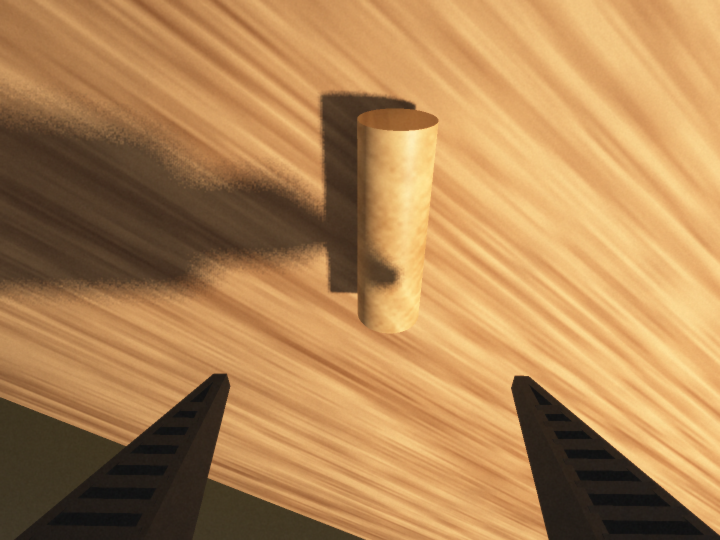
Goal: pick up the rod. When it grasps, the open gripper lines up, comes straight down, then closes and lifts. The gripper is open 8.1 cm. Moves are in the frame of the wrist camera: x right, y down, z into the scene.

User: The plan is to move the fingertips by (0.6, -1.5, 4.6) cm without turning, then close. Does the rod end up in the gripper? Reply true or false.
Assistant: false
